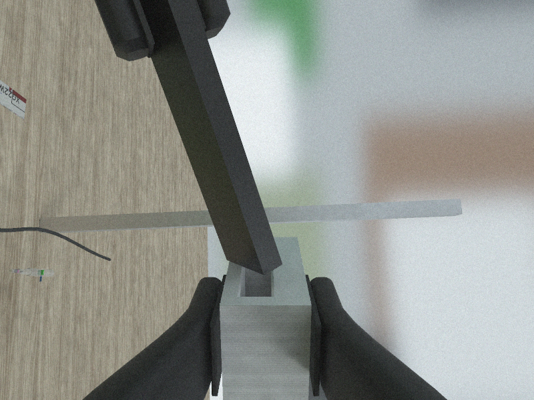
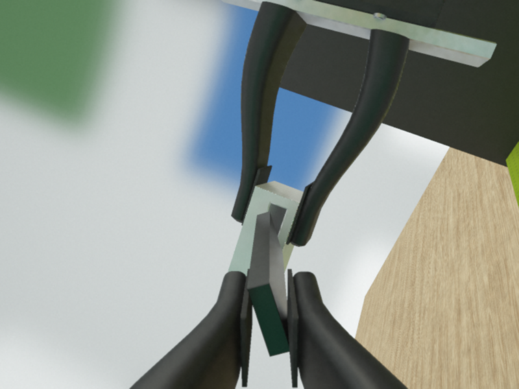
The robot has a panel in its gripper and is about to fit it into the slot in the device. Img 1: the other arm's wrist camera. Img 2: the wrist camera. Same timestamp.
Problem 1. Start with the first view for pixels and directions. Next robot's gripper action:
Tilt the panel's tail end 18° to the right, pivoting on its tip. Twist it 35° clockwise, as seen from its tail end. Move the panel 1.0 mm to the right and 1.5 mm nearer to the camera. Then push it straight in.
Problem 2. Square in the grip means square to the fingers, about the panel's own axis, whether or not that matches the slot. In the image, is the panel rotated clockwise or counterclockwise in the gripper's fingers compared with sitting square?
counterclockwise
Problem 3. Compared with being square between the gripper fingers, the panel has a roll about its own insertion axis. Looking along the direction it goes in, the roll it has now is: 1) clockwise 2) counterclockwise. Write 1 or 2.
2
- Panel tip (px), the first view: [253, 262]
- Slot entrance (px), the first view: [256, 275]
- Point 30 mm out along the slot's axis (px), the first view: [256, 167]
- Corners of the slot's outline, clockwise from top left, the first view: [244, 258], [271, 258], [271, 295], [239, 295]
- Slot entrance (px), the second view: [270, 228]
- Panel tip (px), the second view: [269, 234]
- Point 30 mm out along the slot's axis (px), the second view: [248, 244]
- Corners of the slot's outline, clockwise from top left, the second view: [270, 203], [286, 209], [271, 254], [255, 247]
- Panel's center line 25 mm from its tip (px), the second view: [269, 253]
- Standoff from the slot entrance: 3.1 mm
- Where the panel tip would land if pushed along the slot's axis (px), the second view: [271, 232]
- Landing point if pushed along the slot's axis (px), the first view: [253, 272]
